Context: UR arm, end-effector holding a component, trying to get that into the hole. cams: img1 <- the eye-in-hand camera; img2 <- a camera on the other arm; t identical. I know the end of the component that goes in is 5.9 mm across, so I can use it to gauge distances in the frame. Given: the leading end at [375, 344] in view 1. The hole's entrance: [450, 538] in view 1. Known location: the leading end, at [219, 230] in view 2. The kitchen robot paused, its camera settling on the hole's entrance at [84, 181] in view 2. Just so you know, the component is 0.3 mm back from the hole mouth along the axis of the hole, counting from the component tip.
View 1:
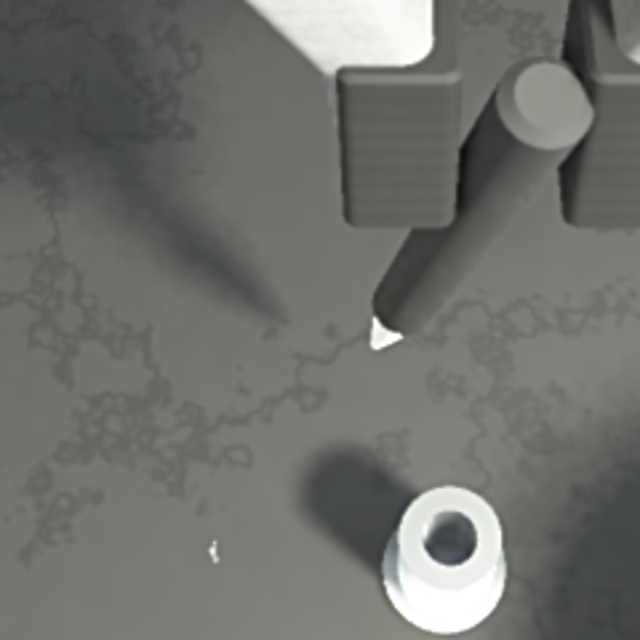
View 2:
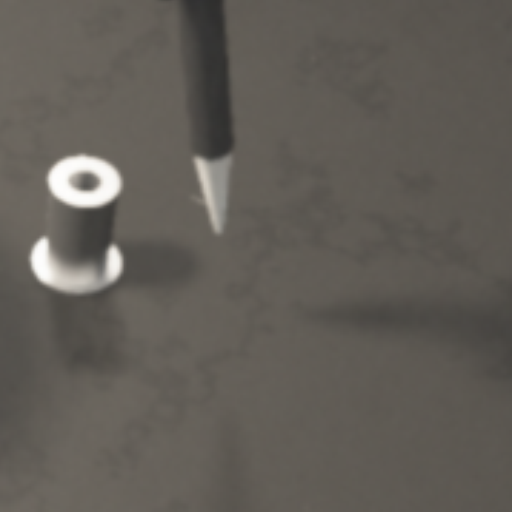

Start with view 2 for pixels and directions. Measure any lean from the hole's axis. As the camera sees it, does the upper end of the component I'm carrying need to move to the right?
Yes

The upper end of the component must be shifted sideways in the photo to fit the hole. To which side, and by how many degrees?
Right, 10.7°

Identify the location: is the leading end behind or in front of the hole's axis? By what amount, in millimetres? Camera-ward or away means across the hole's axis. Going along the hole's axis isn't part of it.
in front, 8 mm

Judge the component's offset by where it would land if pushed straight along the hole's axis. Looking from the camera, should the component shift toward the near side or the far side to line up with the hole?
Far side

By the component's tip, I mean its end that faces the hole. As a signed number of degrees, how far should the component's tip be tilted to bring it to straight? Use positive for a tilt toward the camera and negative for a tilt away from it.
+3.4°

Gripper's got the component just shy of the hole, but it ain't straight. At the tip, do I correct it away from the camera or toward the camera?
Toward
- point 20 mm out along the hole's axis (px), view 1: [457, 501]
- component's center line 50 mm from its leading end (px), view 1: [460, 222]
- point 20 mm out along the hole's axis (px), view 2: [93, 93]
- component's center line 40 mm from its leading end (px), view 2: [204, 51]
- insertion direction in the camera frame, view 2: [0.02, 0.70, 0.71]
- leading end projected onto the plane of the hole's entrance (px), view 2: [219, 231]
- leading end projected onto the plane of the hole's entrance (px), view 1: [375, 344]
